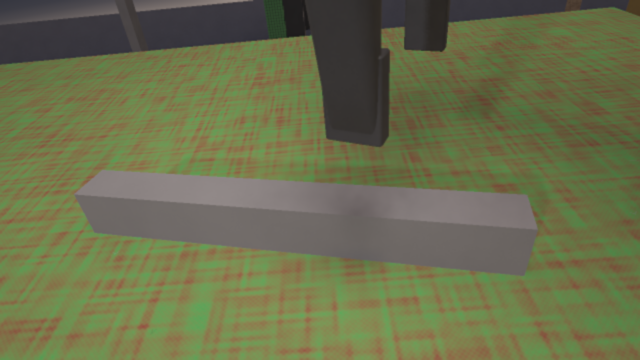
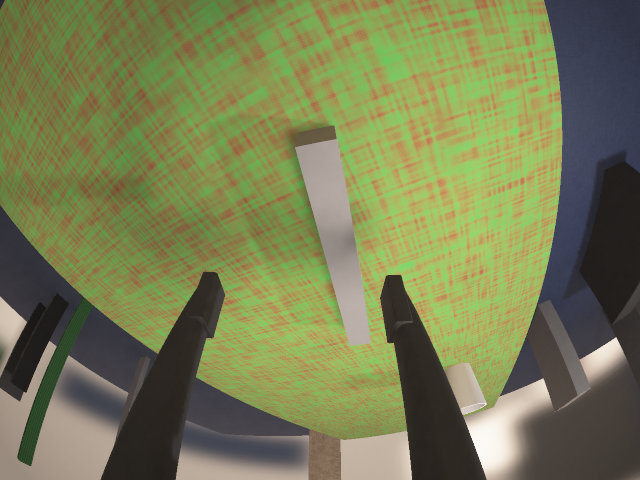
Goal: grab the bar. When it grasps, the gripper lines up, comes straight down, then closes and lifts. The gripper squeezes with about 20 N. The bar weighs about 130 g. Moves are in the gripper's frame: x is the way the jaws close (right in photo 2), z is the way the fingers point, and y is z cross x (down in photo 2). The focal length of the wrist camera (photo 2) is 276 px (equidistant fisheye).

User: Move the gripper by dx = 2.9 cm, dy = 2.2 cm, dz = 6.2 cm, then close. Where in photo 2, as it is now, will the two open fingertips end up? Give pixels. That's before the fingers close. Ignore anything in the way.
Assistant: [285, 242] and [401, 243]

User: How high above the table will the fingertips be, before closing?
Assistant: 1.5 cm

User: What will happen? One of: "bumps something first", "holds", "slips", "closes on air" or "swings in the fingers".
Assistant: holds
